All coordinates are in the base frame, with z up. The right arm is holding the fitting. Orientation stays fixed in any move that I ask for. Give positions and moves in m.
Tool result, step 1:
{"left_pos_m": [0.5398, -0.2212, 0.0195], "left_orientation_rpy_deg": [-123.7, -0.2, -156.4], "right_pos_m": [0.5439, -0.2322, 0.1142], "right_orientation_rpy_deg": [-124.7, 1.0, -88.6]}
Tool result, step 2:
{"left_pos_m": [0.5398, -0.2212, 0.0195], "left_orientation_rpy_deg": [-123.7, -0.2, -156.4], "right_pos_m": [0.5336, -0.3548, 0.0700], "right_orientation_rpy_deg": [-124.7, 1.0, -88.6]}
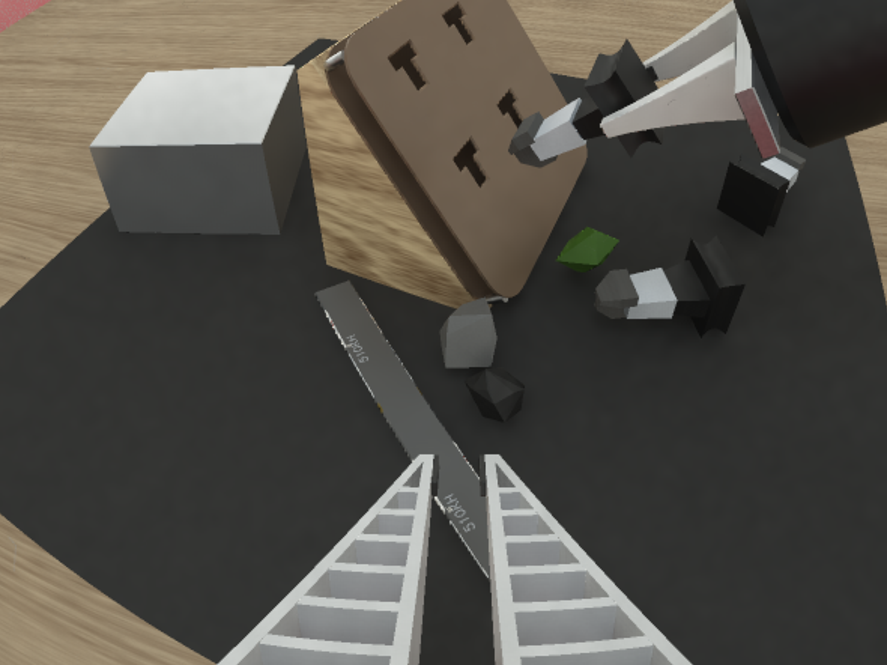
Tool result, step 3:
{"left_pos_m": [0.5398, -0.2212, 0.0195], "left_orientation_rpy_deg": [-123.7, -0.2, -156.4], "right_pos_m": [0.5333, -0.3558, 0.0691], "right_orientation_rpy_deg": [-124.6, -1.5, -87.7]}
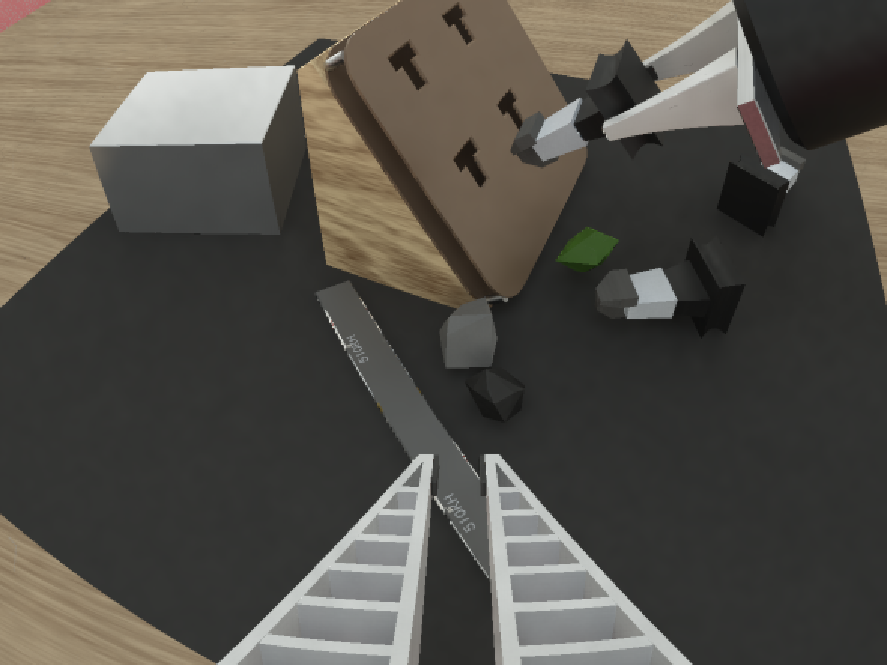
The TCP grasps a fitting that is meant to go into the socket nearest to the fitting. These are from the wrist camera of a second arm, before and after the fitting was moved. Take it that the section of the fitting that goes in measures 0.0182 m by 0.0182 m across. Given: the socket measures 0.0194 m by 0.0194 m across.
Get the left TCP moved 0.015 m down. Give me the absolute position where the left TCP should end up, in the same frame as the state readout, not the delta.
[0.5398, -0.2212, 0.0045]
